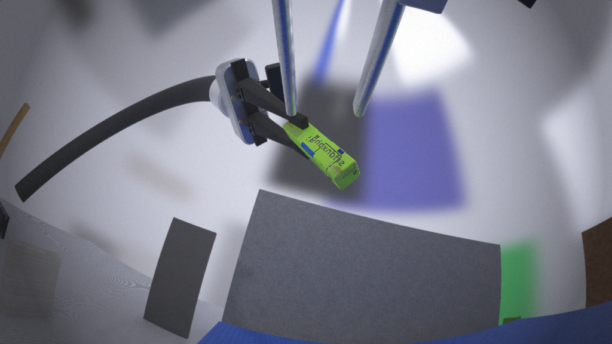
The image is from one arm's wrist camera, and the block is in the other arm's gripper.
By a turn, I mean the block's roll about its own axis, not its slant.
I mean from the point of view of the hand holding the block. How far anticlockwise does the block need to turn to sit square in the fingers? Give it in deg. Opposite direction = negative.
19
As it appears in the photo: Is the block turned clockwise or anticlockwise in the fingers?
Anticlockwise
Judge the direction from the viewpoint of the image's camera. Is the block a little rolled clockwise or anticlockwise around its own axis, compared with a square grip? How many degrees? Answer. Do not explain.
19° anticlockwise
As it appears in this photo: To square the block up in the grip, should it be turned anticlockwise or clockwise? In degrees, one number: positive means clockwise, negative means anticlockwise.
19
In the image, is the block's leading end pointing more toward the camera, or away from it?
Toward
